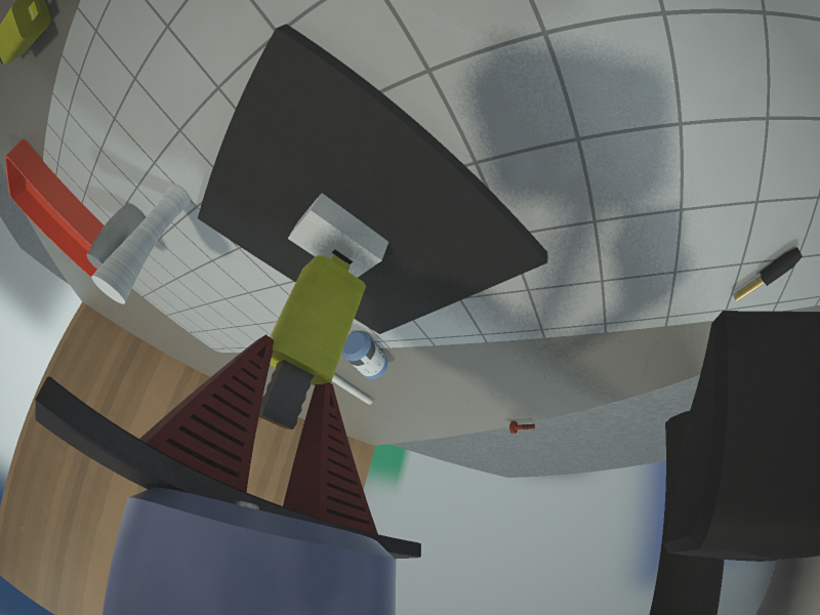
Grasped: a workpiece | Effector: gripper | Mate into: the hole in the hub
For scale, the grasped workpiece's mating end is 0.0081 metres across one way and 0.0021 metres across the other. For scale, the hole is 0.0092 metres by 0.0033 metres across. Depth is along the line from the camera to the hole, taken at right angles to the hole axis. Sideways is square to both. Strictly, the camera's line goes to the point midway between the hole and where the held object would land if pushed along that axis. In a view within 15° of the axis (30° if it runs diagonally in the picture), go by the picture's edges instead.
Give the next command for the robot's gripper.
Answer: It's lined up and straight, so guide it straight in.
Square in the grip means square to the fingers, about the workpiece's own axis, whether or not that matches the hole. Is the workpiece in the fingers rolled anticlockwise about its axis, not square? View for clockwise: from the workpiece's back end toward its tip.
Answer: yes
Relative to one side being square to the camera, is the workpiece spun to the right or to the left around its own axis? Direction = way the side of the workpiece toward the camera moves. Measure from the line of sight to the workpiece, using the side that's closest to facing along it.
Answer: right
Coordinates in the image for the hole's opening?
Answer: (342, 257)
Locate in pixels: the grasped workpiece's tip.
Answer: (341, 261)
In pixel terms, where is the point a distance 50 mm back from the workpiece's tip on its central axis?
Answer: (292, 375)
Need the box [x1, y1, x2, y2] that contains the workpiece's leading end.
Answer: [332, 255, 349, 267]
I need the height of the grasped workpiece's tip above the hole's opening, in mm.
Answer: 2 mm
